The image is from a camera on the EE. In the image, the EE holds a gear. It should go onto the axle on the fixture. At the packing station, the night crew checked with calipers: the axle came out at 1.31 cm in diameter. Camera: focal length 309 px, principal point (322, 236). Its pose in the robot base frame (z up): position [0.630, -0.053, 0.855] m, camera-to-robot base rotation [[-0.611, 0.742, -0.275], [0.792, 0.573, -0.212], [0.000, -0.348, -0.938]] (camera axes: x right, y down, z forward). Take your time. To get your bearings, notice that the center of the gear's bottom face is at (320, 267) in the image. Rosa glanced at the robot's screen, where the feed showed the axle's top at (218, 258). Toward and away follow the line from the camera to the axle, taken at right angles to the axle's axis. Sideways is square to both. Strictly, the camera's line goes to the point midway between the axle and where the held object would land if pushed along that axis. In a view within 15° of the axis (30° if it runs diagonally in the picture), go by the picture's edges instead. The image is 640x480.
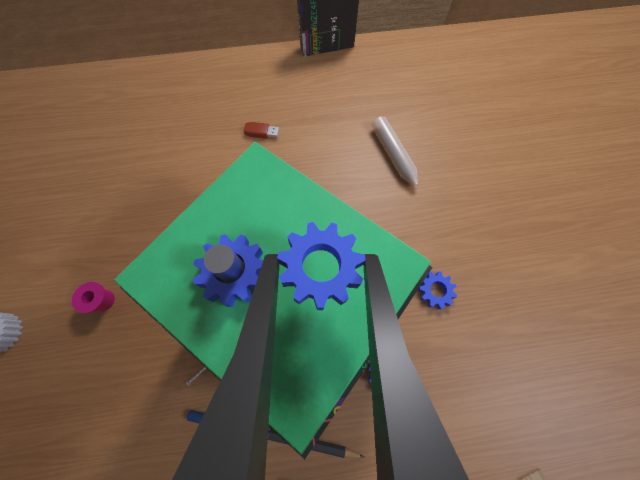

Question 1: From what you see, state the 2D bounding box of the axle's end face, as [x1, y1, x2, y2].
[203, 244, 233, 273]
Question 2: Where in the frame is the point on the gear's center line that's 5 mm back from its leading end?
(321, 264)
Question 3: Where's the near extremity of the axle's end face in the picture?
(225, 270)
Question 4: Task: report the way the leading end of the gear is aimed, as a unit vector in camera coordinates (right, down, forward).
[-0.04, 0.34, 0.94]
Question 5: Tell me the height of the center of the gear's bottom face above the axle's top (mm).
2.4 mm
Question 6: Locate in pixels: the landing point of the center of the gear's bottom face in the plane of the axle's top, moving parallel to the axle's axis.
(320, 269)
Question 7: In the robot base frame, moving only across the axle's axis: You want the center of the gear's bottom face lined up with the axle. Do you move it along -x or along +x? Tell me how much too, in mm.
+x, 23.4 mm
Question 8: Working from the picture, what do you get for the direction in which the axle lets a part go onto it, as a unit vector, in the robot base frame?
[0.00, 0.00, -1.00]
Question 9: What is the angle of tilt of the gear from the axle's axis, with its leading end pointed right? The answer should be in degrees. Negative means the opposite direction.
-2
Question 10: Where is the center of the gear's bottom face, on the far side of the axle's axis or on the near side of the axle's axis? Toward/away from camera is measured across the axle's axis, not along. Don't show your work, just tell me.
near side
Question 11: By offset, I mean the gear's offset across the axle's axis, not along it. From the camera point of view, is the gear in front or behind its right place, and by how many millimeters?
In front, 28.3 mm
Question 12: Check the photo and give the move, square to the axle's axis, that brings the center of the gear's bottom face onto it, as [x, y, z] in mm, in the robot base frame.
[23.4, -38.3, 0.0]
